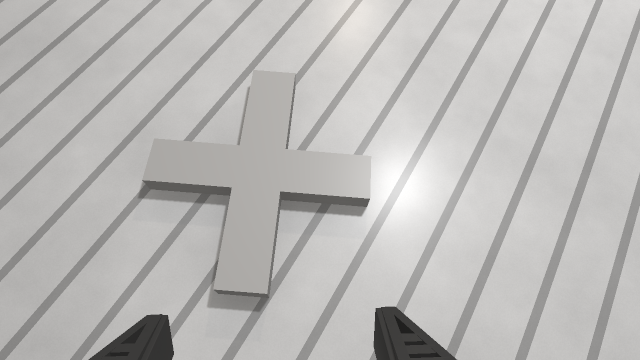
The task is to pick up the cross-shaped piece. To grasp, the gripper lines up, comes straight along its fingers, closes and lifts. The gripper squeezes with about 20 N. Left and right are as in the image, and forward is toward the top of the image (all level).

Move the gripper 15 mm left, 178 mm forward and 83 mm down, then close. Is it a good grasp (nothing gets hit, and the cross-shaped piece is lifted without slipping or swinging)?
No

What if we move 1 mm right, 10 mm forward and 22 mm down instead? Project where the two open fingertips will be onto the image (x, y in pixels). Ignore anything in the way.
(197, 310) and (367, 304)

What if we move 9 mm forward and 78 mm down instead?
(221, 326) and (349, 321)

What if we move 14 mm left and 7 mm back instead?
(120, 358) and (329, 350)

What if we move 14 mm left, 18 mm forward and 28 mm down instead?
(163, 292) and (325, 287)
